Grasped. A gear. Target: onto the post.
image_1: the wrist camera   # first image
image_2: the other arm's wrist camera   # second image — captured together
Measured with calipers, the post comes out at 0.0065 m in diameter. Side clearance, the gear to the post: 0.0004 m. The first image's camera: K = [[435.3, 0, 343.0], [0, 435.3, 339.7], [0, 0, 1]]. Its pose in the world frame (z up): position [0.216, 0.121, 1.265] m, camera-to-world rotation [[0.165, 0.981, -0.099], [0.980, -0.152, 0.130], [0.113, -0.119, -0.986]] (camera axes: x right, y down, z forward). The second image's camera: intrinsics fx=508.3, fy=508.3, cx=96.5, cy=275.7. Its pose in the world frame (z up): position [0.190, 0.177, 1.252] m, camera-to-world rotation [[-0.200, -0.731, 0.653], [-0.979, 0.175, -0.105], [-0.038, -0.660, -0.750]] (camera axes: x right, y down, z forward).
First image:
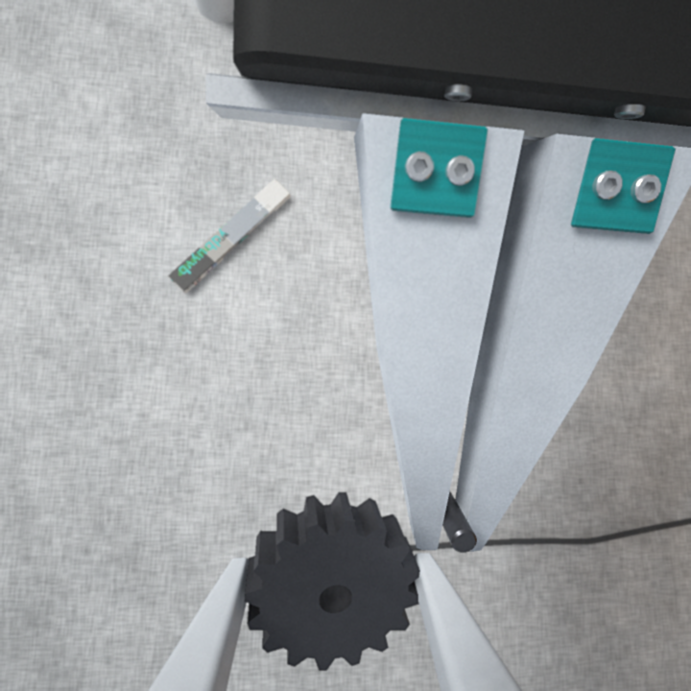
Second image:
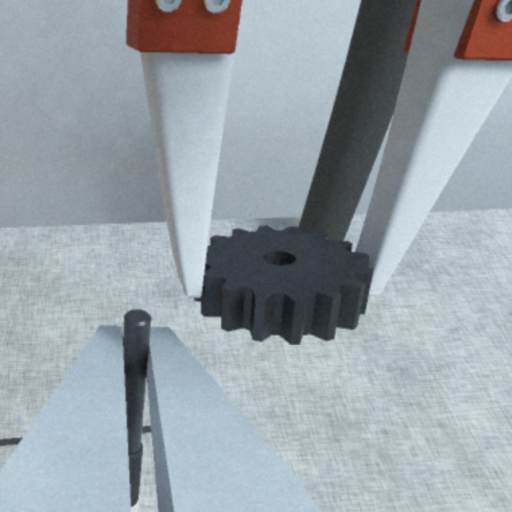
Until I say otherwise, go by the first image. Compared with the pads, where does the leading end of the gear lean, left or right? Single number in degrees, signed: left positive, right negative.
6.2

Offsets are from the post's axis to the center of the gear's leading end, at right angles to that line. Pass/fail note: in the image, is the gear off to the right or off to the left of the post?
Off to the left

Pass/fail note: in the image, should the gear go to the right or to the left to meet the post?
To the right

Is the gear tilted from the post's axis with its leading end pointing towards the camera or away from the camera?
towards

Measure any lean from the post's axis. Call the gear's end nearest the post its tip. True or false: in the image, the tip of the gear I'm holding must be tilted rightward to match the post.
True

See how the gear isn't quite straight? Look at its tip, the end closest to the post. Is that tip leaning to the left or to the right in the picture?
Left
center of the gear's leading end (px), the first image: (330, 563)
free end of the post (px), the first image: (464, 542)
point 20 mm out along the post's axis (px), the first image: (496, 604)
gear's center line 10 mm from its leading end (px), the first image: (335, 597)
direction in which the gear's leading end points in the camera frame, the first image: [-0.14, -0.24, 0.96]
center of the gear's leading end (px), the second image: (275, 297)
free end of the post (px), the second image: (137, 315)
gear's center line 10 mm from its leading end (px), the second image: (279, 260)
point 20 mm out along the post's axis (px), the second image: (142, 240)
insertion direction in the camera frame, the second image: [-0.01, 0.85, 0.53]
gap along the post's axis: 0.0026 m
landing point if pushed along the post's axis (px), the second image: (273, 306)
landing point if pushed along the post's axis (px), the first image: (330, 556)

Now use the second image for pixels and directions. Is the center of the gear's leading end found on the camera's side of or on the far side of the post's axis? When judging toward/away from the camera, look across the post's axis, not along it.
far side
